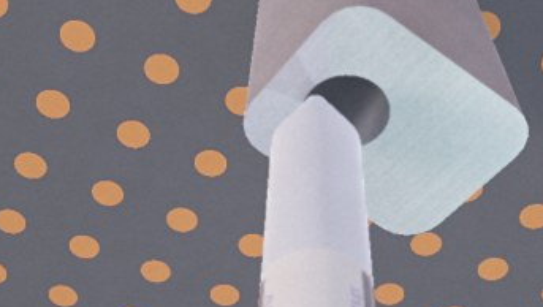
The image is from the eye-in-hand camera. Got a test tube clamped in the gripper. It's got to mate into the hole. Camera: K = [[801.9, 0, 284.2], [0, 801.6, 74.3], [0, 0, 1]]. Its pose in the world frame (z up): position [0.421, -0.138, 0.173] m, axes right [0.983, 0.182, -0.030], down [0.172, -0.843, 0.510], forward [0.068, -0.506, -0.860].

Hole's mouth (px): (345, 112)
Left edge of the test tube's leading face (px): (305, 104)
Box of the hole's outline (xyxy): [301, 74, 390, 148]
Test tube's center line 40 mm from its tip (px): (316, 275)
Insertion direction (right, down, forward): [0.03, -0.51, 0.86]
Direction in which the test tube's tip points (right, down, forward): [0.03, -0.51, 0.86]
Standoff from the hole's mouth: 1.1 mm
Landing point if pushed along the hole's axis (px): (315, 100)
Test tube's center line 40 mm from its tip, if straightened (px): (316, 275)
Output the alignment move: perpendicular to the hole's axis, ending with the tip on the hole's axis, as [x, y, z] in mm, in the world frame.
[5.6, -1.4, 0.0]
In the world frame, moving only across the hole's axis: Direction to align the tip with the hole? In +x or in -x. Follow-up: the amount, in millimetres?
+x, 5.6 mm
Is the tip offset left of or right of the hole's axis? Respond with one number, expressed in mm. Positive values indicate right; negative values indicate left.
-5.1
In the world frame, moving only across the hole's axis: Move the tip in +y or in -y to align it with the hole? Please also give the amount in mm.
-y, 1.4 mm
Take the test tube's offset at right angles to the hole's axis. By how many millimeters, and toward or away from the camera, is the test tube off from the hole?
2.7 mm toward the camera.
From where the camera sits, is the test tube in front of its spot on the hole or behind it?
in front
